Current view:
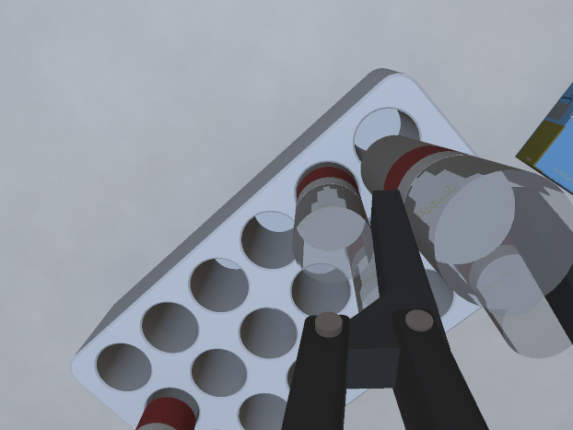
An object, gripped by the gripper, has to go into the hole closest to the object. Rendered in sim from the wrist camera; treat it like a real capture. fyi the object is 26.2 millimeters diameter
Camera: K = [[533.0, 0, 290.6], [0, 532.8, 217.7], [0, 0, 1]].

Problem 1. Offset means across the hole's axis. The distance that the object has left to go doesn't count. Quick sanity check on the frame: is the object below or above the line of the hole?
Below
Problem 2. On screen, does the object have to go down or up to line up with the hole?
Up
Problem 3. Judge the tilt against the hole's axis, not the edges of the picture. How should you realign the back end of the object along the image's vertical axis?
Tilt it down
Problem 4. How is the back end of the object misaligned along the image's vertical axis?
Tilted up
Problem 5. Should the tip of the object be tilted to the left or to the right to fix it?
The tip should be tilted to the right.
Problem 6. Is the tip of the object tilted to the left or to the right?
The tip is tilted to the left.
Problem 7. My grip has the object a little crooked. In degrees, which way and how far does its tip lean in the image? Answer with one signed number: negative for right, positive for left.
2°
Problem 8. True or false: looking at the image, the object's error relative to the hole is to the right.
True
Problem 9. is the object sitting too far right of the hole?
yes
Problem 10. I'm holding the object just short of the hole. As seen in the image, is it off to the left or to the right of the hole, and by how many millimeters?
To the right, 1 mm
